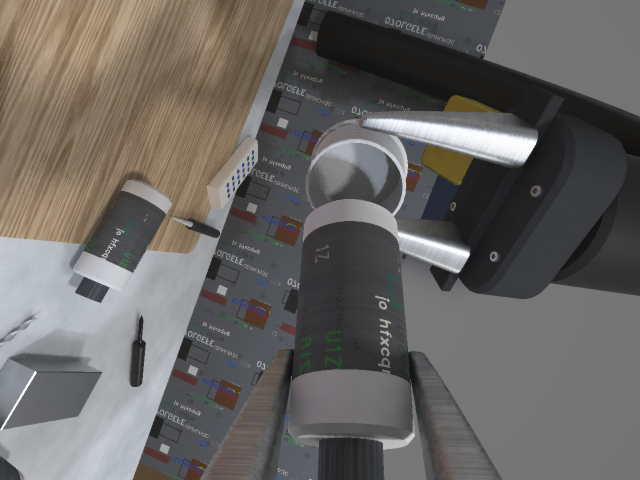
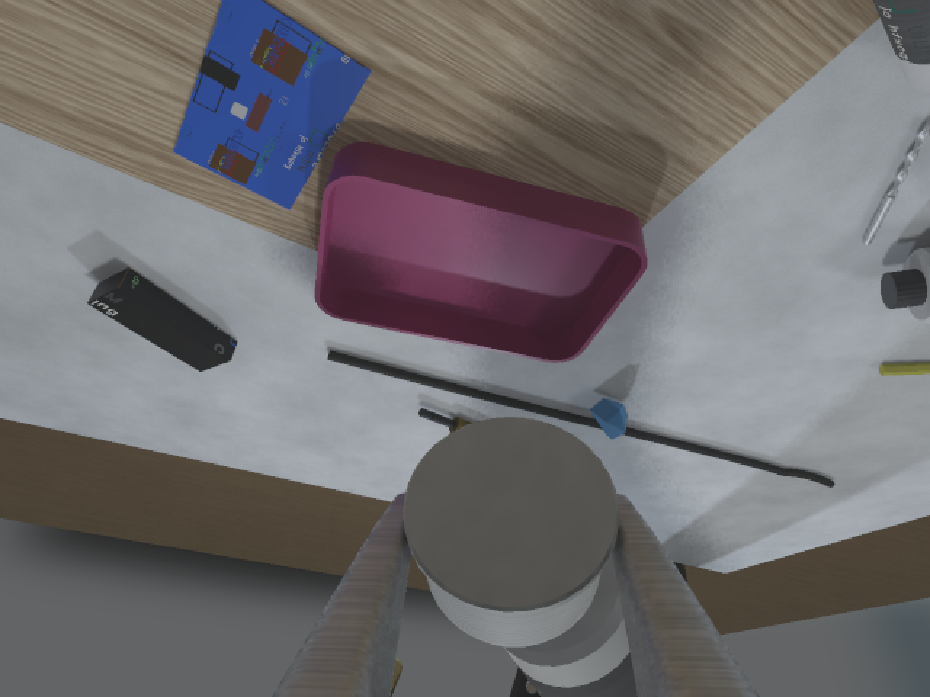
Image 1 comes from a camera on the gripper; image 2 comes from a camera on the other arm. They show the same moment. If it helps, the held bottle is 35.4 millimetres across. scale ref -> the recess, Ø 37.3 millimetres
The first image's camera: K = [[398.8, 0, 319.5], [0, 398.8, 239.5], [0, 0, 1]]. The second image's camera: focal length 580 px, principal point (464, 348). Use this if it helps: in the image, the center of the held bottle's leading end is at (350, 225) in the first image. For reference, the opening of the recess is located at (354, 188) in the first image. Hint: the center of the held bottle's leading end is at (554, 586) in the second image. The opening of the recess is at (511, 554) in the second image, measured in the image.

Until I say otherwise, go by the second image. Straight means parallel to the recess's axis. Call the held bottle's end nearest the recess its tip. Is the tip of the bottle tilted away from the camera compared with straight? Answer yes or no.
yes
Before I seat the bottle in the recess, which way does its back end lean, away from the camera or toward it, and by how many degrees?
Toward the camera, by 11 degrees.
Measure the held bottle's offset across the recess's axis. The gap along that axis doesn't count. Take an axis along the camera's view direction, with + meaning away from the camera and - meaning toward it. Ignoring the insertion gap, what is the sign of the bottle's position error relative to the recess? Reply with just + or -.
-
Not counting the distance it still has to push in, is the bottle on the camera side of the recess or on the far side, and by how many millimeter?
On the camera side, 1.9 mm.
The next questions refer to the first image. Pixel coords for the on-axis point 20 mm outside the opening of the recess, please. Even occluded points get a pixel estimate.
(350, 211)
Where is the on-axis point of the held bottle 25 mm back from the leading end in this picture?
(350, 283)
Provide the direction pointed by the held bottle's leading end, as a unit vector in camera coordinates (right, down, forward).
[0.04, -0.83, 0.56]
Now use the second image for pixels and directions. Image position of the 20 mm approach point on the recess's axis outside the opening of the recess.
(513, 589)
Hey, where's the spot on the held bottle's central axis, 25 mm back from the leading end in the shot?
(588, 642)
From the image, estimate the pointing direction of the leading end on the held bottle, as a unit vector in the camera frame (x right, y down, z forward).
[-0.43, -0.77, -0.47]
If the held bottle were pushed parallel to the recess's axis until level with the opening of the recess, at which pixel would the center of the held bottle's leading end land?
(555, 564)
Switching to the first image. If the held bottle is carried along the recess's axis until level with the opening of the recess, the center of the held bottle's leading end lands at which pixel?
(352, 211)
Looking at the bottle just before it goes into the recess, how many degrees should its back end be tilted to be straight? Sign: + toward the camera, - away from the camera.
+23°
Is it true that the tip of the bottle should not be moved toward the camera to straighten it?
Yes
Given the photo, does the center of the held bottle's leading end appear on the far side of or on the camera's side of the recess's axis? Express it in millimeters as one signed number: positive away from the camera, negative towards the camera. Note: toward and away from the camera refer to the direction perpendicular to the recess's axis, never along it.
+10.0
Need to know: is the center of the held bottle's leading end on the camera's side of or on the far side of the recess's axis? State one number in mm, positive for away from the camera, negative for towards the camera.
+10.0
